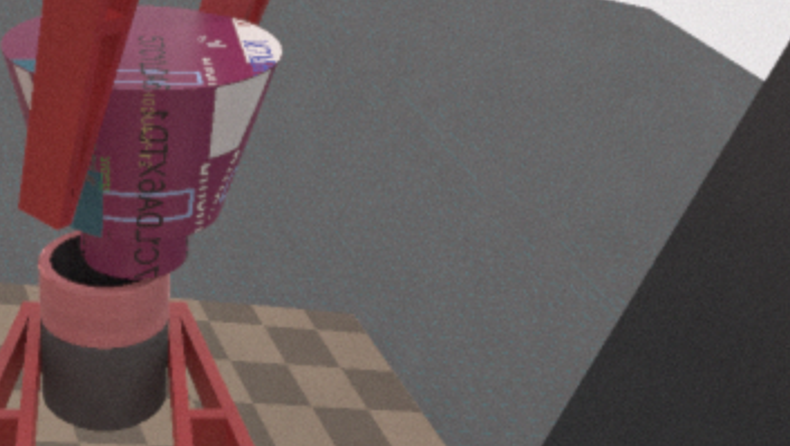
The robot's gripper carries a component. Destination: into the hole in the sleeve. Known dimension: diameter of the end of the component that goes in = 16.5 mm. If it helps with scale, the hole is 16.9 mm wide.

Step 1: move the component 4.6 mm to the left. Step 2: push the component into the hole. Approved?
No. Swing the component's back end 3 degrees nearer to the camera, pivoting on its tip. Then make that move, and push it straight in.
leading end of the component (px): (134, 254)
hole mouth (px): (104, 258)
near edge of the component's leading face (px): (135, 278)
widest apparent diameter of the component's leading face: 102 px
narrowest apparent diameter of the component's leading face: 47 px
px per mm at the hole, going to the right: 6.5
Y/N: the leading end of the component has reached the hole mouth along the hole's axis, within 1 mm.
yes
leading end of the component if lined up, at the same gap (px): (104, 255)
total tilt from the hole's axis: 3 degrees
